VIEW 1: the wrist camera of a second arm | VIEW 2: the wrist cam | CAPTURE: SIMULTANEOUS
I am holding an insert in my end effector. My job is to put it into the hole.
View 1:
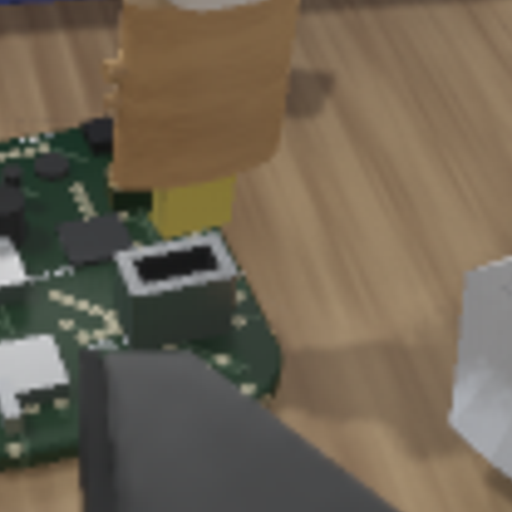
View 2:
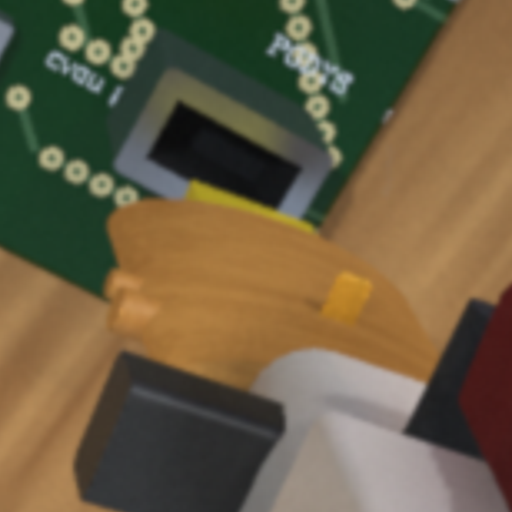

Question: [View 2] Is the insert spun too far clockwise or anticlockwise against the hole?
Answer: anticlockwise
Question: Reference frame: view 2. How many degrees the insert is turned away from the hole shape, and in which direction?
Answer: 7° counterclockwise
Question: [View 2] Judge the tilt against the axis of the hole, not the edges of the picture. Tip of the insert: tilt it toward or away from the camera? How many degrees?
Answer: Away, 2°
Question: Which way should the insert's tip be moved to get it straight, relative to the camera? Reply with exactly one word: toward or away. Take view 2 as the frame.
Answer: away
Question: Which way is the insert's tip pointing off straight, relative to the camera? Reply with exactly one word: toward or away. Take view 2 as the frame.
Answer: toward
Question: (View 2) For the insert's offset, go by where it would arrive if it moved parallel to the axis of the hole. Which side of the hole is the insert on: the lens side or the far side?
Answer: the far side
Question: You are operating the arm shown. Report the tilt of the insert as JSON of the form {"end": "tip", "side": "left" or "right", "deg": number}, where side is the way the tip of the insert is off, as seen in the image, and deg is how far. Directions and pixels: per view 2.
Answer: {"end": "tip", "side": "left", "deg": 3}
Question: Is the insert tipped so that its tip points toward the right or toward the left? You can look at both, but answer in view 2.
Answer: Its tip points toward the left.
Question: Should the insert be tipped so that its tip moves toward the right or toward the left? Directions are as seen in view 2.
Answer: Its tip should move toward the right.
